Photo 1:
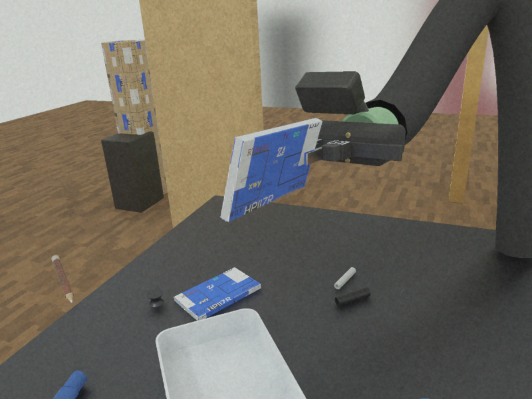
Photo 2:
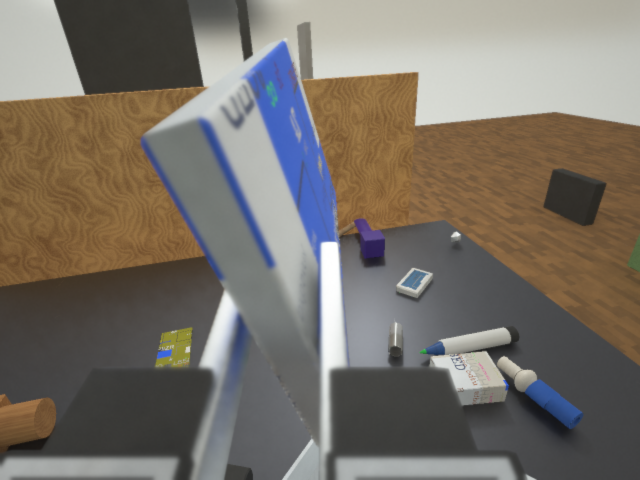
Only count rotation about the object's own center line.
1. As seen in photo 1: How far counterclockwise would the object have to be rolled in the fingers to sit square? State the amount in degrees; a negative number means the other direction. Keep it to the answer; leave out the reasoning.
+17

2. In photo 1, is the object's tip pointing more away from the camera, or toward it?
toward
